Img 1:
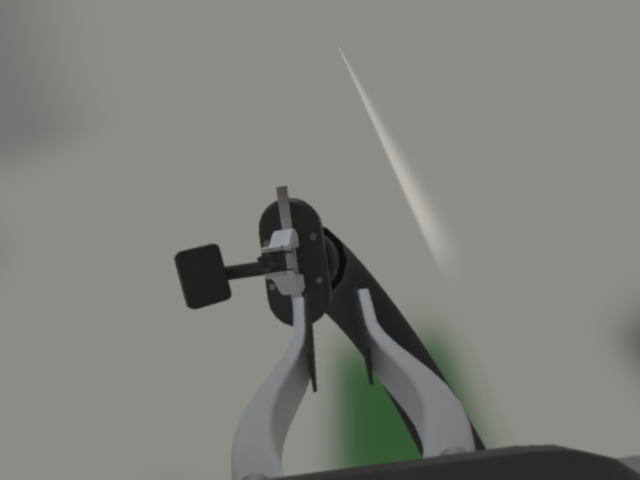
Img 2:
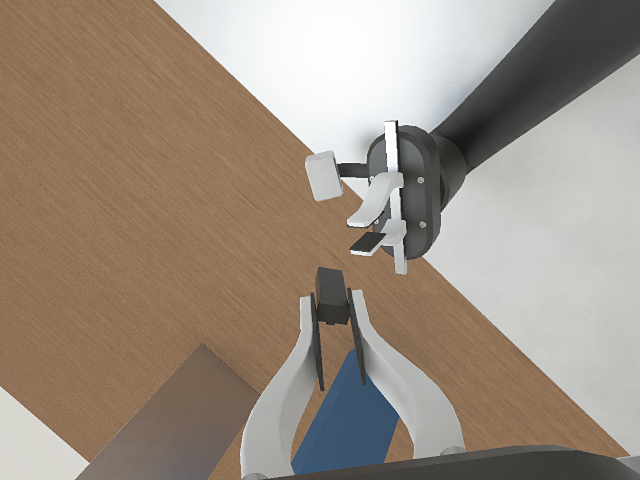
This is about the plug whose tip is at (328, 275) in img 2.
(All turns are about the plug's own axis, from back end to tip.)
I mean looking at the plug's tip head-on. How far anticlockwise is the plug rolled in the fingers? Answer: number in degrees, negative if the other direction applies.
+19

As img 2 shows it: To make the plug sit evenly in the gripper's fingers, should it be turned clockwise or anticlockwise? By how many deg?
anticlockwise, 19°

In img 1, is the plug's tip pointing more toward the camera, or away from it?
toward

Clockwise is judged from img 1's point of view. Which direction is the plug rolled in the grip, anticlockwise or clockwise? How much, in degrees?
anticlockwise, 19°
